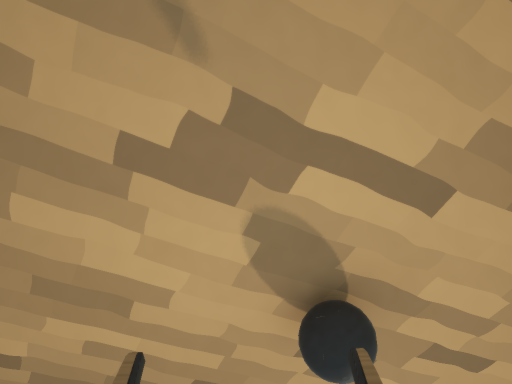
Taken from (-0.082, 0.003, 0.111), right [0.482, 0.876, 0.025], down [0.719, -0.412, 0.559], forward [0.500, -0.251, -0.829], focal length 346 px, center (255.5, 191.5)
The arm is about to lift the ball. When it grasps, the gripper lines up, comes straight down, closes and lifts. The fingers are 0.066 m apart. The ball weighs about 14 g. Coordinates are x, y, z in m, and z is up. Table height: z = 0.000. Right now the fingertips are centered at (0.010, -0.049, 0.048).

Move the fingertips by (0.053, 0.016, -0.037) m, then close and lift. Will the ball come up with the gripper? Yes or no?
Yes
